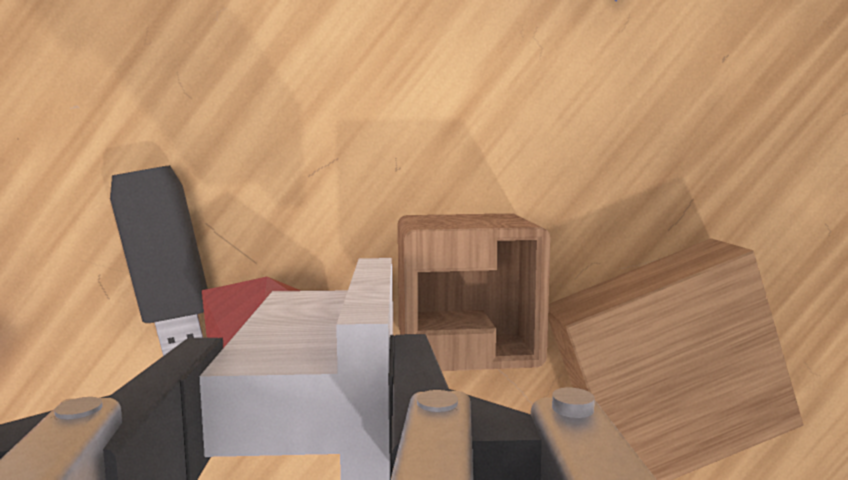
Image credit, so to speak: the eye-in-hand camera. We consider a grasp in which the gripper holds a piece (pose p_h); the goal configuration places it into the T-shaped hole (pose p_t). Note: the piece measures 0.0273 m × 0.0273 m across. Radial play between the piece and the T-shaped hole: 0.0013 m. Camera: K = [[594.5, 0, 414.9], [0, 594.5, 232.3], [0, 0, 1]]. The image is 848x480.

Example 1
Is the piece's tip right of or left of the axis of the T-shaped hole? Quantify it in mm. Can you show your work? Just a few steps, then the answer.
Leading end at (333, 317), T-shaped hole at (477, 301)
Gap along the axis ≈ 8.2 mm
Pushed straight in, it lands at (334, 307)
Its miss has a component of 139.8 px left
Scale that way ≈ 4.06 px/mm
Offset = 139.8 / 4.06 = 34.4 mm
So: left, 34.4 mm

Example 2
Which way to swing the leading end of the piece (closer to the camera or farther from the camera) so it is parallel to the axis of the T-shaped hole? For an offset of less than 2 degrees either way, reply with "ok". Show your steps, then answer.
Leading end at (333, 317)
50 mm back along its center line: (296, 414)
If it were straight, that would be at (316, 416)
The difference has a component of 6.9 px closer to the camera
At about 6.4 px/mm, that's 6.9 / 6.4 = 1.1 mm
Its back end leans asin(1.1 / 50) = 1° that way, so its leading end points farther from the camera
So: ok

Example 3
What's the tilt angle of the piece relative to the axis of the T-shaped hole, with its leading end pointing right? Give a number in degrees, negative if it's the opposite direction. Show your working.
Leading end at (333, 317)
50 mm back along its center line: (296, 414)
If it were straight, that would be at (316, 416)
The difference has a component of 18.2 px left
At about 6.86 px/mm, that's 18.2 / 6.86 = 2.7 mm
Its back end leans asin(2.7 / 50) = 3° that way, so its leading end points right
So: 3
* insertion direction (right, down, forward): [-0.09, -0.15, 0.98]
